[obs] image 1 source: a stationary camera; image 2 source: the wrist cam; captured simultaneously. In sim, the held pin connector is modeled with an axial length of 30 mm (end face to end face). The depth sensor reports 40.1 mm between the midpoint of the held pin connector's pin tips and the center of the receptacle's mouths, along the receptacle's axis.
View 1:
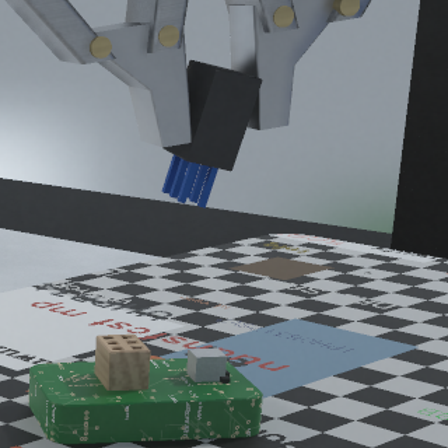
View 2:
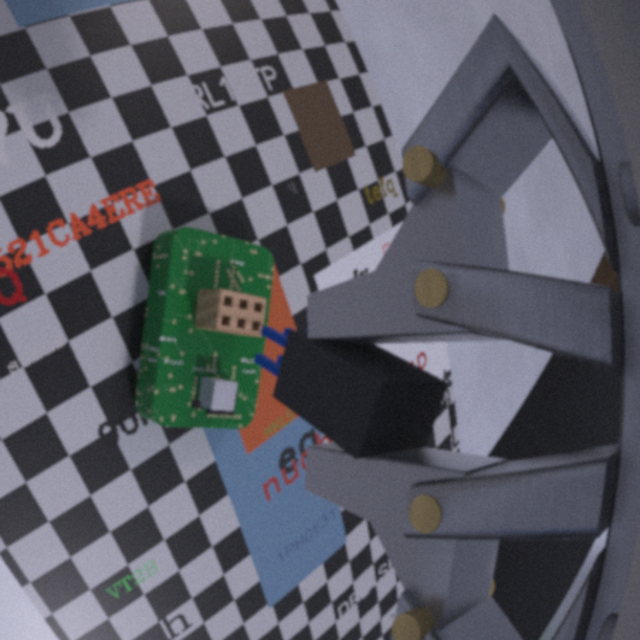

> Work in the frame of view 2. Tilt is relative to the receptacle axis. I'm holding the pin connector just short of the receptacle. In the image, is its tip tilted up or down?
Up

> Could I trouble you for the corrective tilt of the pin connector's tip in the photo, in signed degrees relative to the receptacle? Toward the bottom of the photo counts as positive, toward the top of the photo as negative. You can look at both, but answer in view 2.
+14°

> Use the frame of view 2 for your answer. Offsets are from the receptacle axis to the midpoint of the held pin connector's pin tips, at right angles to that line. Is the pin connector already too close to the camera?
Yes

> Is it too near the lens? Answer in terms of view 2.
Yes

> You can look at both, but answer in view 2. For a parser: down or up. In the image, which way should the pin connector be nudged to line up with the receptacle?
up

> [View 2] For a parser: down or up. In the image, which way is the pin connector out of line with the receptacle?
down

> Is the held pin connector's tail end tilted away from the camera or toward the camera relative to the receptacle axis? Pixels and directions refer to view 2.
toward
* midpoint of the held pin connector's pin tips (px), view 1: [183, 199]
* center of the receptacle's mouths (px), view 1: [122, 342]
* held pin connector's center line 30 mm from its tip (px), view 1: [225, 69]
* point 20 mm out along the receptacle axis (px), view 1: [126, 266]
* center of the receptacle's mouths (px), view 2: [242, 313]
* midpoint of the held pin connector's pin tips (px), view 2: [283, 345]
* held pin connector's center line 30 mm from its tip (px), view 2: [405, 419]
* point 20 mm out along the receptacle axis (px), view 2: [294, 317]
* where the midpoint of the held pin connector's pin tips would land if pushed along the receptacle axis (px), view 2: [172, 331]
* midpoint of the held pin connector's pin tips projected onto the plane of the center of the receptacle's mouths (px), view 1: [172, 364]

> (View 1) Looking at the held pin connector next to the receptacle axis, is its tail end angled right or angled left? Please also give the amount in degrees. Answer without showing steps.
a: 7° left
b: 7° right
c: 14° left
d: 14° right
d

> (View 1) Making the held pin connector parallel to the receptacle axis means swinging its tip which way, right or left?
right
